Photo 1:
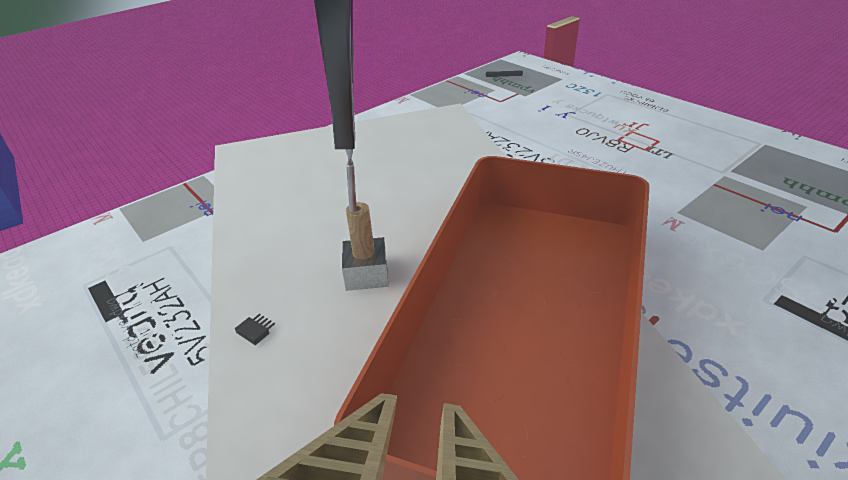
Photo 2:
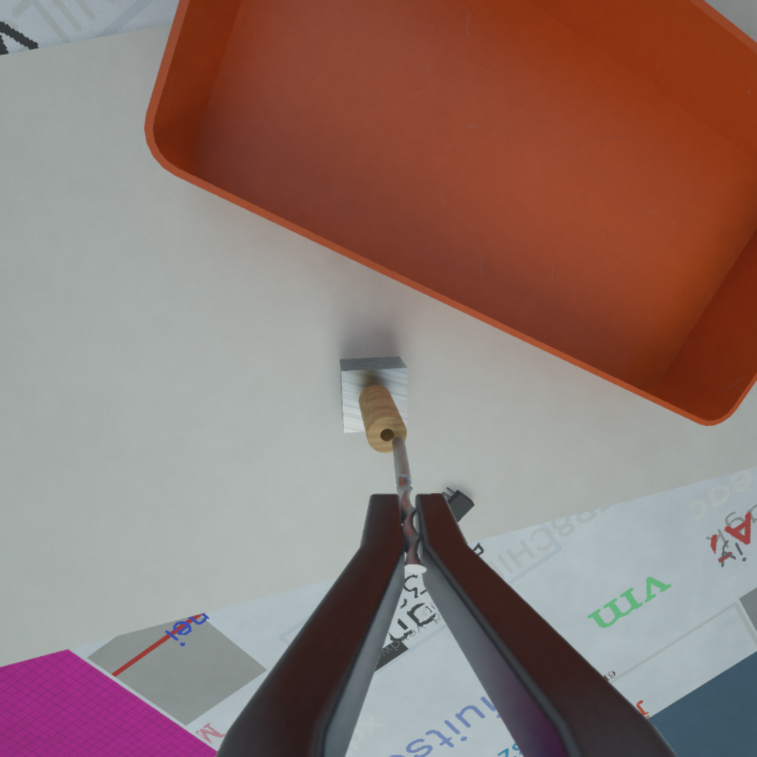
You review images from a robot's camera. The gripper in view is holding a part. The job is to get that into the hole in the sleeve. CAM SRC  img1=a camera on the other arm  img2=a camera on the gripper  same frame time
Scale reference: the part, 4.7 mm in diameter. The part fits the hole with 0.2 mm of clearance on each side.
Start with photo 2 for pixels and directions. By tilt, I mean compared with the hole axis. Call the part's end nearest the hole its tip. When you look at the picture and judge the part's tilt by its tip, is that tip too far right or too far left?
The tip is too far right.
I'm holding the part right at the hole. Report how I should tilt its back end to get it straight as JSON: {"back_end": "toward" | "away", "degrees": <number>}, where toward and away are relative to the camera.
{"back_end": "away", "degrees": 5.8}
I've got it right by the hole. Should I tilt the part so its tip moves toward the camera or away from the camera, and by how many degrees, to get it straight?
Tip toward the camera, 5.8°
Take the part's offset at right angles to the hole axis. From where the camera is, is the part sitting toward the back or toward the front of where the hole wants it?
back
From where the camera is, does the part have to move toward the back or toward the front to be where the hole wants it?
front
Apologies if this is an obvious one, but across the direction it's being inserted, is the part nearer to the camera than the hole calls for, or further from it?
further
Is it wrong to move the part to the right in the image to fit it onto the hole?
Yes
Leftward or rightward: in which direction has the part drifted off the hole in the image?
Rightward
